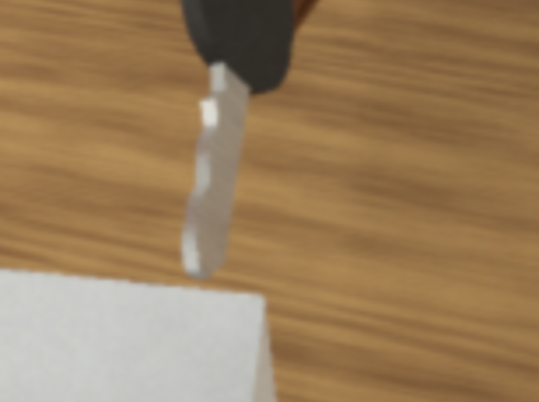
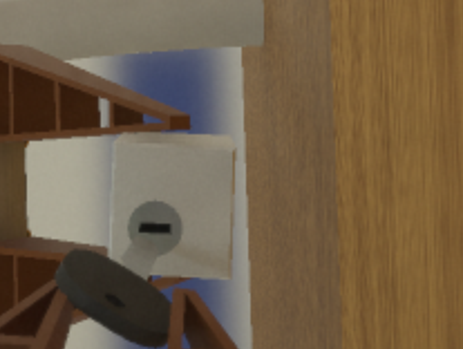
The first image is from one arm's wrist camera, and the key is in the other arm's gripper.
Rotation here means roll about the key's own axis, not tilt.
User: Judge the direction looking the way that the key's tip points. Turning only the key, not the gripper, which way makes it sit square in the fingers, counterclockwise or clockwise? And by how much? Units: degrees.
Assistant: counterclockwise, 27 deg
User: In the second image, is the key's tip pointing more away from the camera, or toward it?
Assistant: away
